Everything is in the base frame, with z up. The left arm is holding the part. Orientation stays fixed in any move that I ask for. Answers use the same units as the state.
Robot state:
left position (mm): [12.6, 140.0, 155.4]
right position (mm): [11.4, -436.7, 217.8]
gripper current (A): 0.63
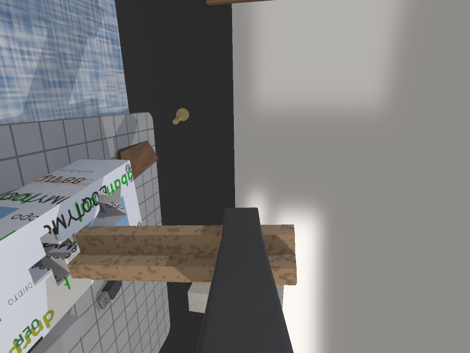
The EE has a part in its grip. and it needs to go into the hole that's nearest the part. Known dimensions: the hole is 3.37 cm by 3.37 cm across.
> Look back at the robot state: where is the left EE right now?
[12.6, 140.0, 155.4]
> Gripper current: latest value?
0.63 A
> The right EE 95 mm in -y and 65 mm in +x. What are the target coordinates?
[76.4, -531.7, 217.8]
